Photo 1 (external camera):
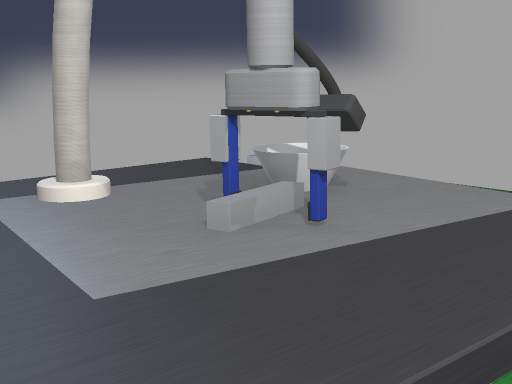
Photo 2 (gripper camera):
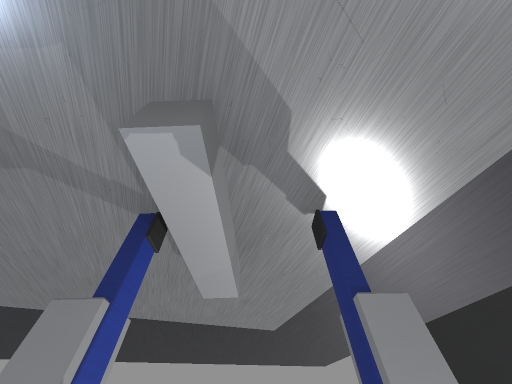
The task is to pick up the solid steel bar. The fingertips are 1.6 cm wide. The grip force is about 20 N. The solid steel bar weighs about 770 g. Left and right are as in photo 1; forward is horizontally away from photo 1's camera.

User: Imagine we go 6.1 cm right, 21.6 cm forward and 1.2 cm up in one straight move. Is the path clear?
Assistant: No
